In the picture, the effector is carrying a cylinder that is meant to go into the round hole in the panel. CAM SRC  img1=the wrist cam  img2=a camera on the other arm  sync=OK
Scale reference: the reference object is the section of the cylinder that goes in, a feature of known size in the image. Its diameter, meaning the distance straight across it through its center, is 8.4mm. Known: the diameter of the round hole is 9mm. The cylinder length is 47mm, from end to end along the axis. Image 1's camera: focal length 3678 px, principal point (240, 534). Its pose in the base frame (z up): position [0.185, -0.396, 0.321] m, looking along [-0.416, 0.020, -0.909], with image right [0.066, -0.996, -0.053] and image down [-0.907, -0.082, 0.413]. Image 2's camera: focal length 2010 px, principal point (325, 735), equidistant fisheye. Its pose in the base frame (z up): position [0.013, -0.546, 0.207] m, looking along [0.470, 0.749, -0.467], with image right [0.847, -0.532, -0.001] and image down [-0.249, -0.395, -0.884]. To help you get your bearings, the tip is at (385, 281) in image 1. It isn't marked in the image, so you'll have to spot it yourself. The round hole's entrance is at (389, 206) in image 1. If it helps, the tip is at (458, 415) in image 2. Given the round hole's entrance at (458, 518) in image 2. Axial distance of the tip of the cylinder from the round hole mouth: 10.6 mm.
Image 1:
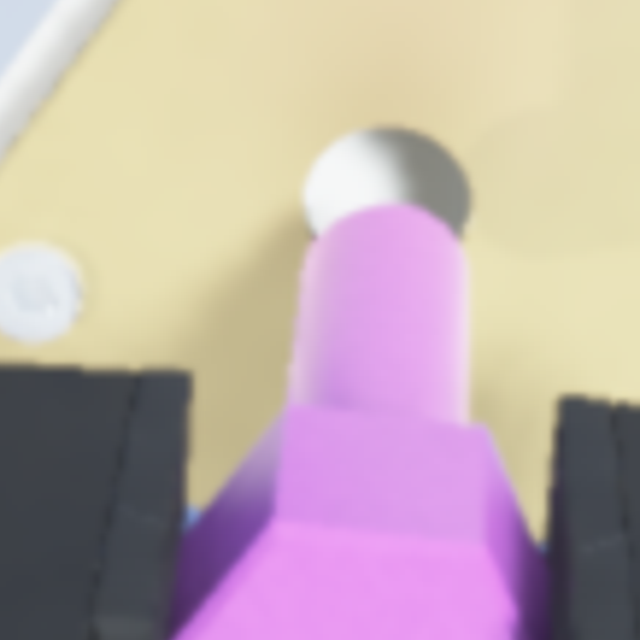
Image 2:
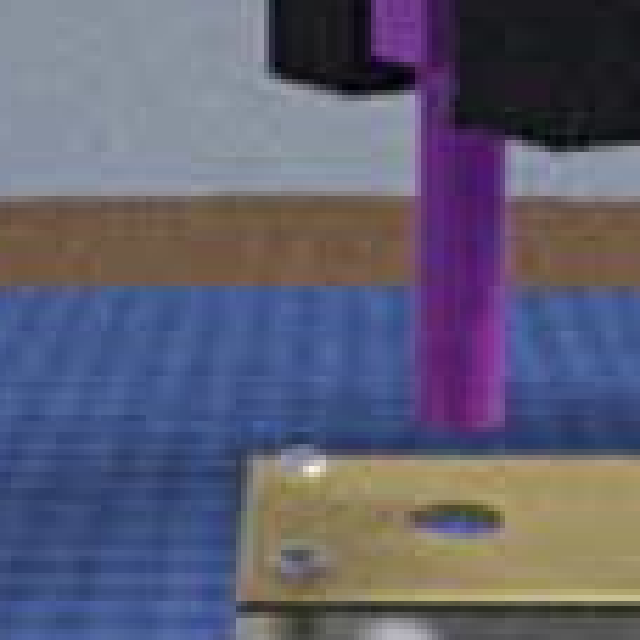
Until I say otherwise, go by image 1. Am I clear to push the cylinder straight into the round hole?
Yes. It's lined up and straight, so push it straight in.
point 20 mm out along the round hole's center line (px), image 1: (382, 344)
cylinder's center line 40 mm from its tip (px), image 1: (362, 623)
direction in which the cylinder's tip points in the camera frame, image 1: [0.06, -0.41, 0.91]
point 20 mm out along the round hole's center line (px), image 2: (463, 320)
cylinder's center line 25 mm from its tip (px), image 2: (463, 157)
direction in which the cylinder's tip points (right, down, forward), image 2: [0.00, 0.89, 0.46]
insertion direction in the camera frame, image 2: [0.00, 0.88, 0.47]
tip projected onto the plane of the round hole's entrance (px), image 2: (455, 518)
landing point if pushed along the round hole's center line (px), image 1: (388, 211)

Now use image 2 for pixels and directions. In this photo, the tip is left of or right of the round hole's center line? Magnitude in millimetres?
0 mm
